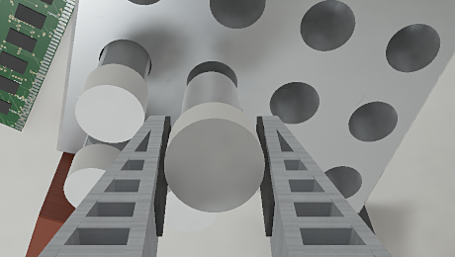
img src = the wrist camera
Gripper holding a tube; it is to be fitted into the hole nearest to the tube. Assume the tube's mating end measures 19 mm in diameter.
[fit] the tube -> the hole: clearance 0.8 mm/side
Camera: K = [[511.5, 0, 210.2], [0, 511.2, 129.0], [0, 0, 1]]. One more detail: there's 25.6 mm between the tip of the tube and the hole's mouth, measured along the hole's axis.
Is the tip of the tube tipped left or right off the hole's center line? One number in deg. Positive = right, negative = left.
-1

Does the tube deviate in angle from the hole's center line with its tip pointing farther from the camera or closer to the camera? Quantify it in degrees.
18 deg farther

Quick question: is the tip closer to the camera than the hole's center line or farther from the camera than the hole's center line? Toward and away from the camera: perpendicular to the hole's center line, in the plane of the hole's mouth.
Closer

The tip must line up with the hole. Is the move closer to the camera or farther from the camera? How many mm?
8.9 mm farther

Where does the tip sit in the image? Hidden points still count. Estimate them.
(211, 97)

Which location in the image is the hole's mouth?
(212, 84)

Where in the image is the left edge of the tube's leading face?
(186, 98)

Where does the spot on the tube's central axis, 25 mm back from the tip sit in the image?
(212, 117)

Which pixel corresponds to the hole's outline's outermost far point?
(212, 105)

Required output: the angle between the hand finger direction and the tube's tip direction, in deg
18

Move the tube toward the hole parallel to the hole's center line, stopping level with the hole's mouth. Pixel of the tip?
(211, 64)

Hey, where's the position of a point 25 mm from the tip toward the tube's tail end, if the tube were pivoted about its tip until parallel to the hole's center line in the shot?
(211, 139)
